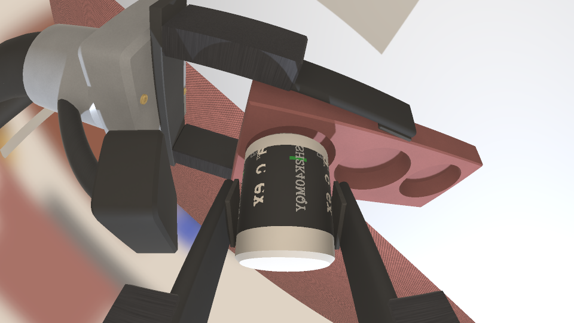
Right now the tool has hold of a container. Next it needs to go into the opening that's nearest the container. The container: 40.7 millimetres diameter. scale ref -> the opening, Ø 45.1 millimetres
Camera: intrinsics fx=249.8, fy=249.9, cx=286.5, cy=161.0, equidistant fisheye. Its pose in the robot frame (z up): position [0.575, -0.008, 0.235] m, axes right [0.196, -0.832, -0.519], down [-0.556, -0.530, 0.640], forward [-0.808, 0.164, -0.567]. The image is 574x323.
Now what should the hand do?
Shift the container 0.0020 m right. Then slide it straight in.

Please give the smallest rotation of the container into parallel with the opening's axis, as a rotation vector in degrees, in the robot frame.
[0, 0, 0]

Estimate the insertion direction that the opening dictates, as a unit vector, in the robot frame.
[0.02, 0.52, -0.85]
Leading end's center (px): (286, 156)
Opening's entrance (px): (290, 155)
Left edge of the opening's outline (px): (245, 155)
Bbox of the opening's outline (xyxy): [245, 126, 335, 178]
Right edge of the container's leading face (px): (323, 156)
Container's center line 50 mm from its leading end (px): (284, 258)
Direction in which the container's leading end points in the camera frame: [0.01, -0.84, 0.54]
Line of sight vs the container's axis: 56°

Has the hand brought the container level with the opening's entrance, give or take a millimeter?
Yes
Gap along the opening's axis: 0.0003 m
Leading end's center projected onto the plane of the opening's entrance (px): (286, 155)
